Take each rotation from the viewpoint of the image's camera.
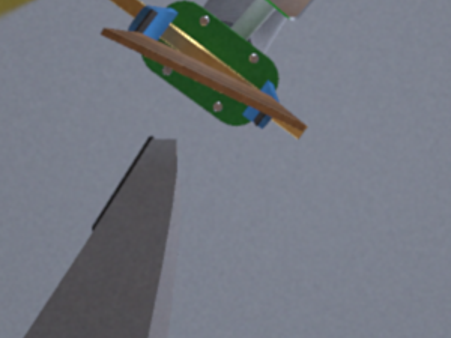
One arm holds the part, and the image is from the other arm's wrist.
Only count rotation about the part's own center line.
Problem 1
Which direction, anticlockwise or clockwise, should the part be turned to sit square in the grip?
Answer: clockwise
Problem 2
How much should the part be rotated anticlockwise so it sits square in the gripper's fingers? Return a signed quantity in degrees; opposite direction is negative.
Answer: -11
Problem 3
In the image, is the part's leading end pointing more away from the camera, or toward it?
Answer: toward
